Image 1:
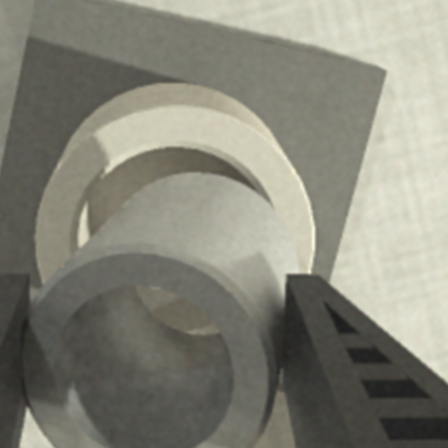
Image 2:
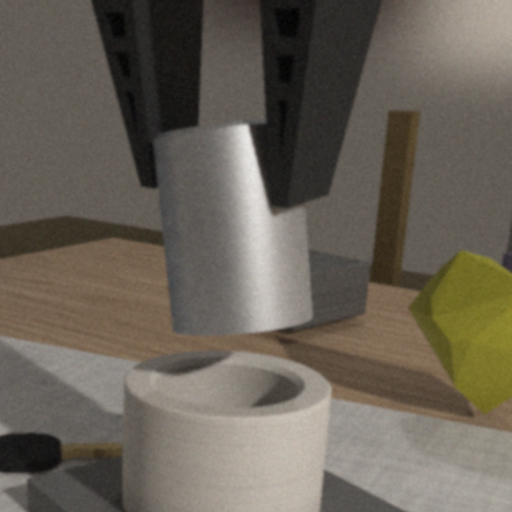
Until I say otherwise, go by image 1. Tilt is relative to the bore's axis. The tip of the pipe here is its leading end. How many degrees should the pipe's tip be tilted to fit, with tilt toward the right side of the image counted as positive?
-10.8°

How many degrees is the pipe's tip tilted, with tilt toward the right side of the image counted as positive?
10.8°

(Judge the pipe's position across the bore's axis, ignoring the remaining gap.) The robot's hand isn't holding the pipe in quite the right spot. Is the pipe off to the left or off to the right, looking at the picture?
It's off to the right.

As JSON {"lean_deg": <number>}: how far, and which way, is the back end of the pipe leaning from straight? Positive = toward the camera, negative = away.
{"lean_deg": 1.5}

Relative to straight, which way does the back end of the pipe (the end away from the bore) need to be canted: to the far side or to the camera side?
Far side

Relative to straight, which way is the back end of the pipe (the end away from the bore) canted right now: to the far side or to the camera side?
Camera side
